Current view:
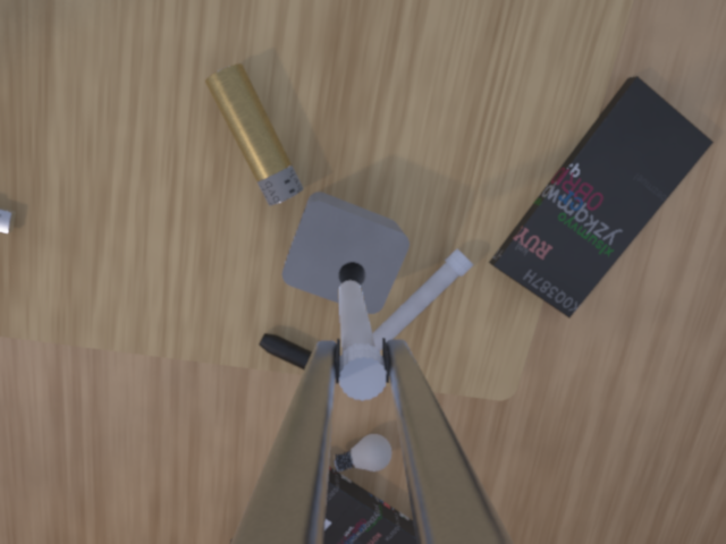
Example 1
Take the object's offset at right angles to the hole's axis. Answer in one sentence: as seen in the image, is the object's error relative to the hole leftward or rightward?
Its error is leftward.

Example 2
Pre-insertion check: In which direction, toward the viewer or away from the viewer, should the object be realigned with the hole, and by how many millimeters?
Away from the viewer, 2.6 mm
